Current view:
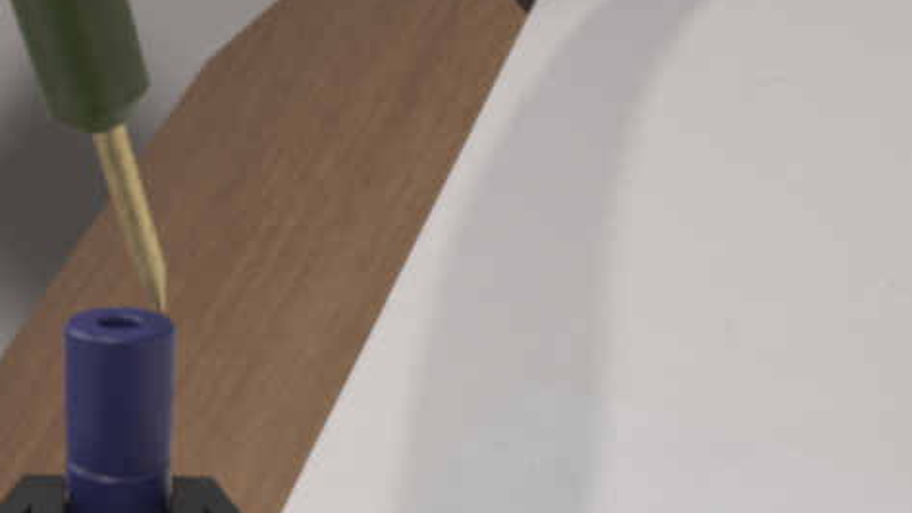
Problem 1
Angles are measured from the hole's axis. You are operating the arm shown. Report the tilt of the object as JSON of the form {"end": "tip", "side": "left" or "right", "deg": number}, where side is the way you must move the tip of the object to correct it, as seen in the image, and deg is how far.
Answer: {"end": "tip", "side": "left", "deg": 16}

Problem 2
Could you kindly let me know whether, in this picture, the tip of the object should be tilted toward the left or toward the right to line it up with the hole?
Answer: The tip should be tilted toward the left.

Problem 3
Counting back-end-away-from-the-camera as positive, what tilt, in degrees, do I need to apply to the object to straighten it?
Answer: 15 degrees

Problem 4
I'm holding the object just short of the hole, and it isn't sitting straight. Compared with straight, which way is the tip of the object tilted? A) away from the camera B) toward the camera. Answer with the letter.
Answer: A

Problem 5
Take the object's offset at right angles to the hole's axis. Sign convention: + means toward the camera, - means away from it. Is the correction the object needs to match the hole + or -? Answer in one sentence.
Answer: The correction is -.

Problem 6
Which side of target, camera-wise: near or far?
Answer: Near.

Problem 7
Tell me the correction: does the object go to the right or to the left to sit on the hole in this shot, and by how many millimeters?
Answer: To the left, 3.9 millimeters
